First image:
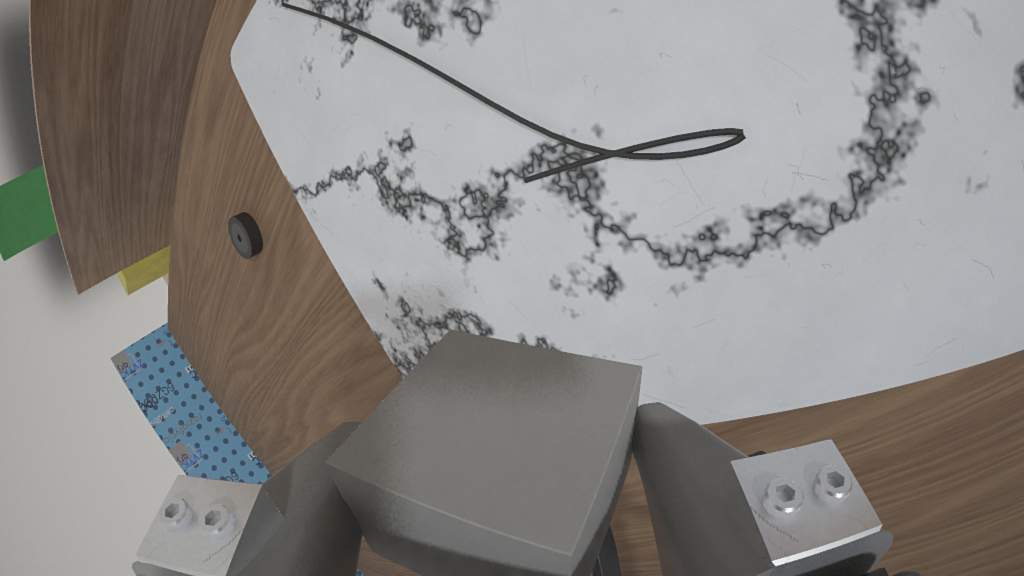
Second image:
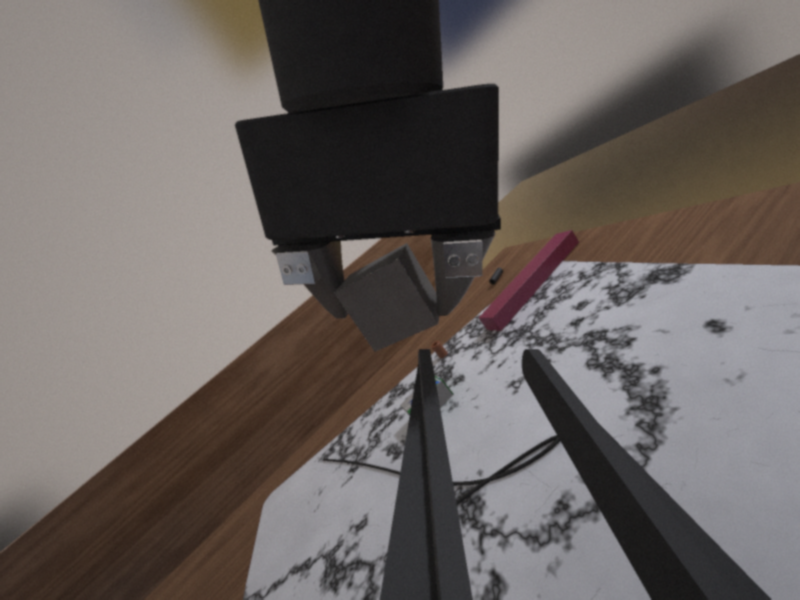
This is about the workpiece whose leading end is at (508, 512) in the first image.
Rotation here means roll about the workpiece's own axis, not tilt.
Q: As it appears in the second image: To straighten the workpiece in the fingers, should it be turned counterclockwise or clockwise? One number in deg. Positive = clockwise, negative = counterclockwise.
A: 24.9
